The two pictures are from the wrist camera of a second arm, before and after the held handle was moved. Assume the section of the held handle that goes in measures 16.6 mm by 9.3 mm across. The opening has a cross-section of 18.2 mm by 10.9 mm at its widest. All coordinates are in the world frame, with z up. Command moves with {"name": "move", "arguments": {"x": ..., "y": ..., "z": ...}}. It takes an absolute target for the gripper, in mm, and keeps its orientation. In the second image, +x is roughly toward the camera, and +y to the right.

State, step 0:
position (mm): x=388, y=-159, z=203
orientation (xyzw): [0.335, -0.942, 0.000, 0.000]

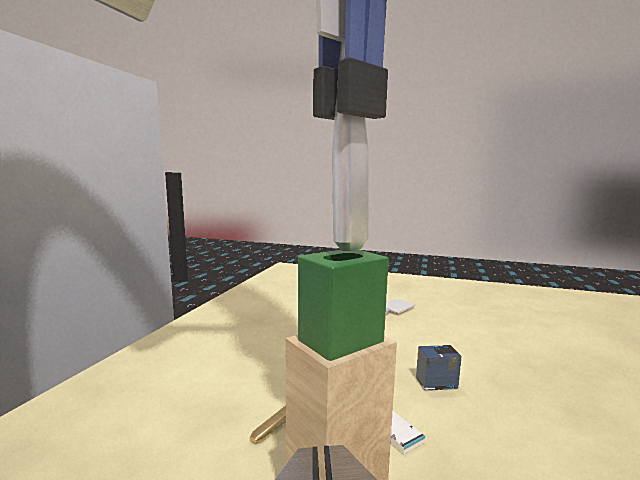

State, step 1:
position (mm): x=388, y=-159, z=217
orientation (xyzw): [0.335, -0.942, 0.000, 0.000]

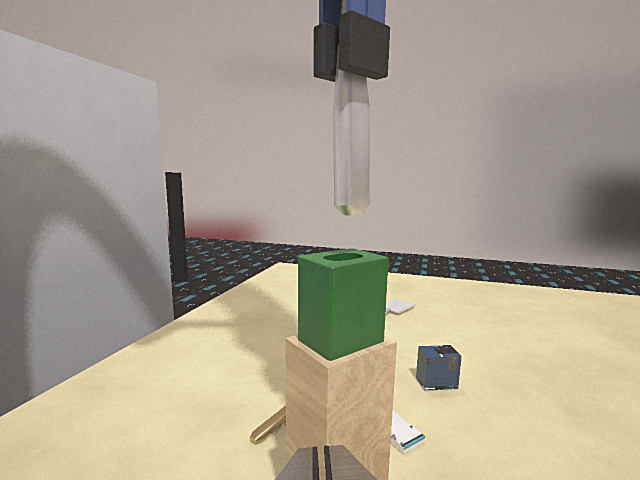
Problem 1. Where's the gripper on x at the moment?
388 mm
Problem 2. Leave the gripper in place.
{"name": "move", "arguments": {"x": 388, "y": -159, "z": 217}}
